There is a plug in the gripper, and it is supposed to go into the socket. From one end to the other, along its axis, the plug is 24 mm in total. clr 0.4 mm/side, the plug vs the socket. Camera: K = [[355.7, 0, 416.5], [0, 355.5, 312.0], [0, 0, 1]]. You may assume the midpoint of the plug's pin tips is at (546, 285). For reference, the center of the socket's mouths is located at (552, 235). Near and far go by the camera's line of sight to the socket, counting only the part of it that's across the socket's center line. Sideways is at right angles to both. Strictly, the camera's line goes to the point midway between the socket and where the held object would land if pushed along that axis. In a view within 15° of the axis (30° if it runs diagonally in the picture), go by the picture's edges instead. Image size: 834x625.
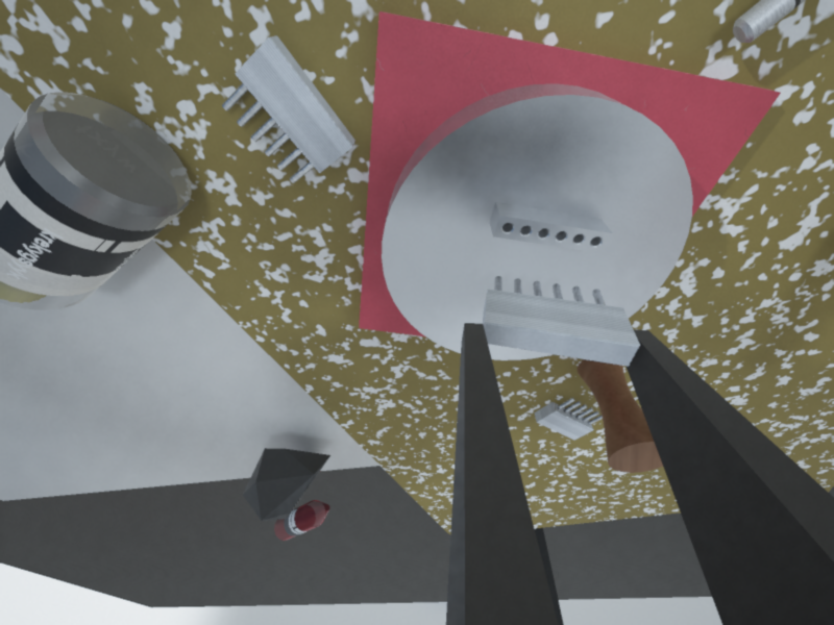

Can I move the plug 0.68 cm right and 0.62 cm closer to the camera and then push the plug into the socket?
No. Tilt the plug's rear end 6 deg right and 9 deg farther from the camera, pivoting on its leading end. Turn it 7 deg clockwise, as seen from its rear end. Then make that move, and guide it straight in.
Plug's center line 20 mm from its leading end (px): (554, 332)
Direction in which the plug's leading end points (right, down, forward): [0.20, -0.58, 0.79]
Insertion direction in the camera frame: [0.03, -0.66, 0.75]
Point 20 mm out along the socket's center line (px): (574, 277)
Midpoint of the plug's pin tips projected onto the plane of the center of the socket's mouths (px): (536, 262)
